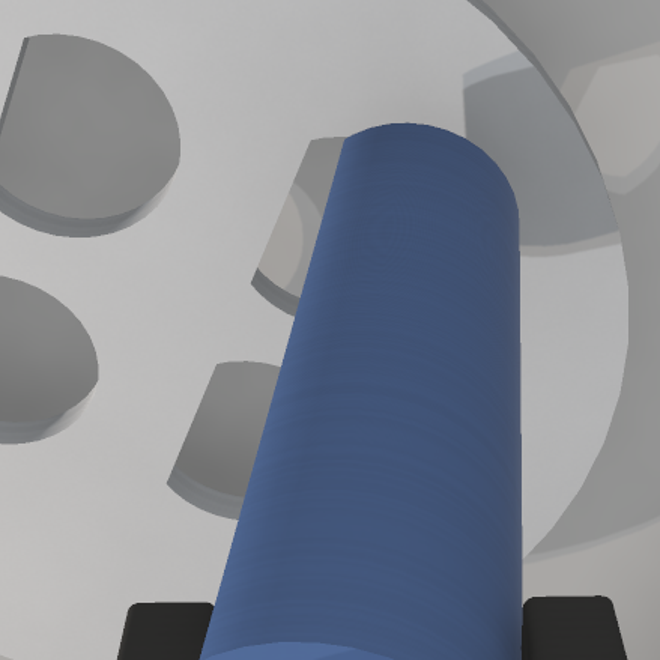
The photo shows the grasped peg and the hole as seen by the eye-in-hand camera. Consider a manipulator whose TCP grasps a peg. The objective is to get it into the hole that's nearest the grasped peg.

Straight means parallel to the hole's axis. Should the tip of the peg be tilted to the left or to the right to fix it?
The tip should be tilted to the left.

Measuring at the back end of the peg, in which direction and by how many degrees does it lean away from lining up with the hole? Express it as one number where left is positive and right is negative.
+5°

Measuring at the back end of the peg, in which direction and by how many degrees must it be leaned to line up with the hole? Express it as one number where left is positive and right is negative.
-5°

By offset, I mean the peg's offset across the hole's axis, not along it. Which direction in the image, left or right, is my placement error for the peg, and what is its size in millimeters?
Right, 12.2 mm

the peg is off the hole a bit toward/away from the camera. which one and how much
toward, 9.9 mm

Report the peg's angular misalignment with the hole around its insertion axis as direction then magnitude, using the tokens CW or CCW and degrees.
CCW 22

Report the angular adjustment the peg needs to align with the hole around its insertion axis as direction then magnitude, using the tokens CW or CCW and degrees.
CW 22

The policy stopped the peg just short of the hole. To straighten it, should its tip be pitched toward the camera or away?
Its tip should be pitched toward the camera.

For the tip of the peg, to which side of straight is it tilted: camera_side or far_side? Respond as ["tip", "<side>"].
["tip", "far_side"]

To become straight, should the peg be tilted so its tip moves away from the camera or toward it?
It should be tilted so its tip moves toward the camera.
